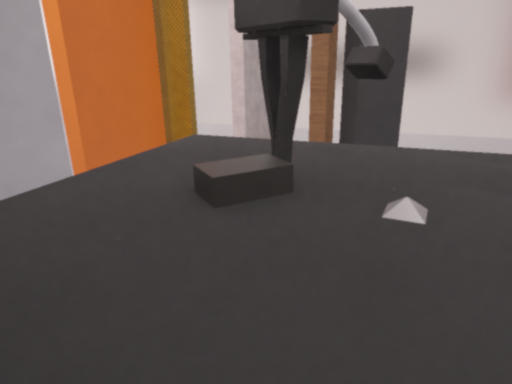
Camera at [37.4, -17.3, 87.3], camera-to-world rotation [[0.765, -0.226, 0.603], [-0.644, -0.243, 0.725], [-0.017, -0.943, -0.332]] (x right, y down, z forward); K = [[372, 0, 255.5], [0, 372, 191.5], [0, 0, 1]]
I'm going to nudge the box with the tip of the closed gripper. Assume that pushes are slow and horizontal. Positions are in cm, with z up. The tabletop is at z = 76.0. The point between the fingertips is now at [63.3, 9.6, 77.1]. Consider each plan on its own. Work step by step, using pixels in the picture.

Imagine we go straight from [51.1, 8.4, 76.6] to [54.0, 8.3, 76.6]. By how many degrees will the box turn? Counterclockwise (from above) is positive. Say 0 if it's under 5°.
Center of mass: [243, 178]
Path: [184, 200] to [214, 193]
The line of the push goes through the center of mass.
That leaves almost no lever to turn it.
Answer: 0

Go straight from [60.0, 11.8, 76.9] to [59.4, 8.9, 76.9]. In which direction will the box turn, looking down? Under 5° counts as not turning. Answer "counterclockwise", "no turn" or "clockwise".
Center of mass: [243, 178]
Path: [243, 168] to [257, 176]
Looking along the push, its line passes 2.1 cm left of the center of mass.
Pushing on the left turns it clockwise.
Answer: clockwise

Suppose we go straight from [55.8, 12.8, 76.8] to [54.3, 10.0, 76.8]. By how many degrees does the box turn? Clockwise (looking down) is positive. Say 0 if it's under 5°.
Center of mass: [243, 178]
Path: [203, 175] to [206, 185]
Looking along the push, its line passes 3.3 cm right of the center of mass.
Pushing on the right turns it counterclockwise.
Answer: -19

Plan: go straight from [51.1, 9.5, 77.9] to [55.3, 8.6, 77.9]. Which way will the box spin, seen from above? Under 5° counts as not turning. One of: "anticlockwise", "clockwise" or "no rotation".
Center of mass: [243, 178]
Path: [176, 183] to [223, 175]
The line of the push goes through the center of mass.
That leaves almost no lever to turn it.
Answer: no rotation
